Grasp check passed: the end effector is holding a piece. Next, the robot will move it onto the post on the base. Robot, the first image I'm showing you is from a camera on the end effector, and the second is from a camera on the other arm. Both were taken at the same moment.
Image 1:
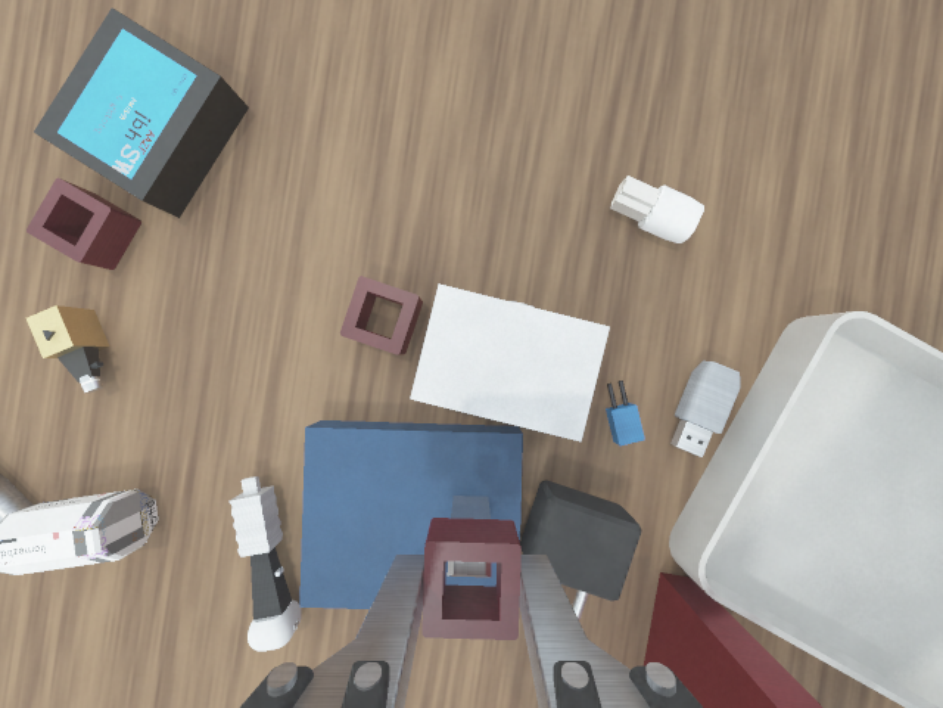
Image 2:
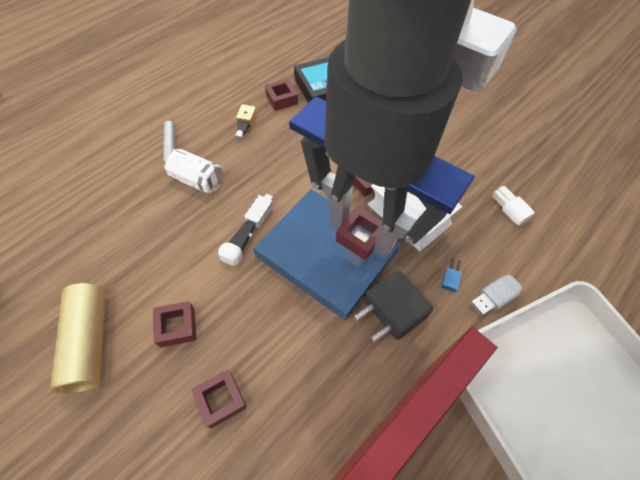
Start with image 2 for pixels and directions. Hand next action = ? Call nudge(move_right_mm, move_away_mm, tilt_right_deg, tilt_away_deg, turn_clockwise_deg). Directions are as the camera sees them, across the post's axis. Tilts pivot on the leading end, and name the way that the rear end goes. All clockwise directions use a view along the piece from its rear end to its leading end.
nudge(-0.4, 0.4, 0, 0, 0)

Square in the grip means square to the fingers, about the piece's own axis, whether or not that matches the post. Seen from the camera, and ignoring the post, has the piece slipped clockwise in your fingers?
Yes

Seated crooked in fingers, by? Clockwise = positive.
+2°
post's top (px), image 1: (469, 559)
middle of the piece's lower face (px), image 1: (471, 560)
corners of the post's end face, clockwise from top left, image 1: (454, 542), (486, 543), (485, 575), (453, 574)
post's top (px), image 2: (360, 237)
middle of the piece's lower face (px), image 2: (360, 238)
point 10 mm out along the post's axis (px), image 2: (361, 230)
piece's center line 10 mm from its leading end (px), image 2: (362, 230)
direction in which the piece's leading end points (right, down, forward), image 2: [-0.02, 0.50, 0.87]
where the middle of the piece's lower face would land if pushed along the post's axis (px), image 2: (360, 238)
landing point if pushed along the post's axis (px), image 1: (471, 559)
